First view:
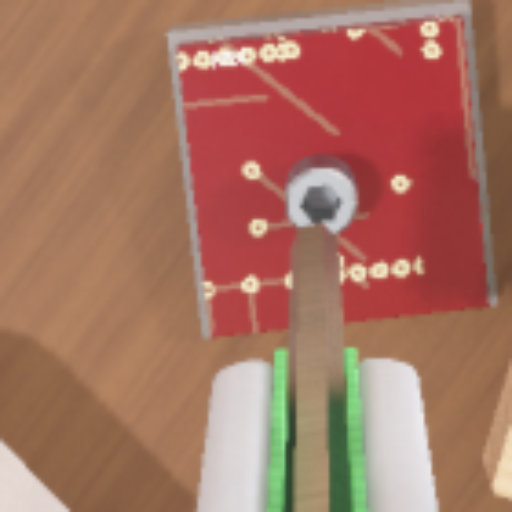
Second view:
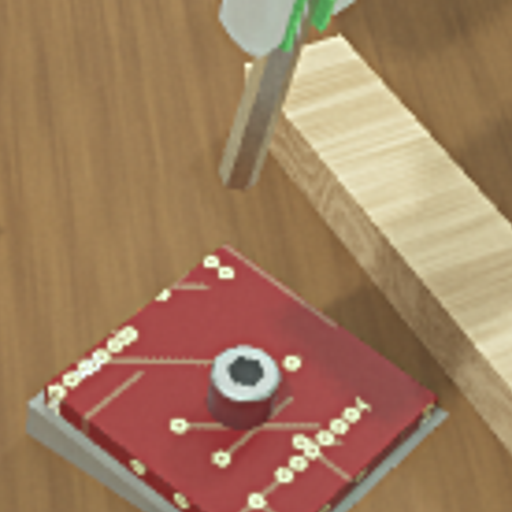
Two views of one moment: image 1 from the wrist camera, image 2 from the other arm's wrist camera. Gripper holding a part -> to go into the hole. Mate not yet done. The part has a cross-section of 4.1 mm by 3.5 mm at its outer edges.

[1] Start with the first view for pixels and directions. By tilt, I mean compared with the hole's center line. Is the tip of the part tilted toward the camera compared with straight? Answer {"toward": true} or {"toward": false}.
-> {"toward": true}
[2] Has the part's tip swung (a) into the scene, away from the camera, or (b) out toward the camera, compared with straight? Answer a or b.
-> b
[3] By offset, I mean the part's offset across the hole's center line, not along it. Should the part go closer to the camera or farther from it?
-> Farther
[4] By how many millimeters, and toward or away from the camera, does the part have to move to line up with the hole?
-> 5.1 mm away from the camera.
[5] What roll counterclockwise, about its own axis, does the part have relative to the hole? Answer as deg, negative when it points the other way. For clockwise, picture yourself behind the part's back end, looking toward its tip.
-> 5
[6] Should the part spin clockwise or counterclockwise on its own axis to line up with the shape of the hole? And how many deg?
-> 5 degrees clockwise
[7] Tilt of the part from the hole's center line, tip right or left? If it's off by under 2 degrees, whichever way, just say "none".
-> none
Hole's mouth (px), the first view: [321, 203]
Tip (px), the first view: [314, 242]
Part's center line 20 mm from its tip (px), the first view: [316, 371]
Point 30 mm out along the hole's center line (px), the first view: [323, 310]
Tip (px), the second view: [237, 177]
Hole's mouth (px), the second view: [245, 371]
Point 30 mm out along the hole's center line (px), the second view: [279, 187]
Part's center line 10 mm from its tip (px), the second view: [258, 114]
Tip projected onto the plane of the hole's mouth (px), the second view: [210, 347]
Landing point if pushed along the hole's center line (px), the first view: [314, 157]
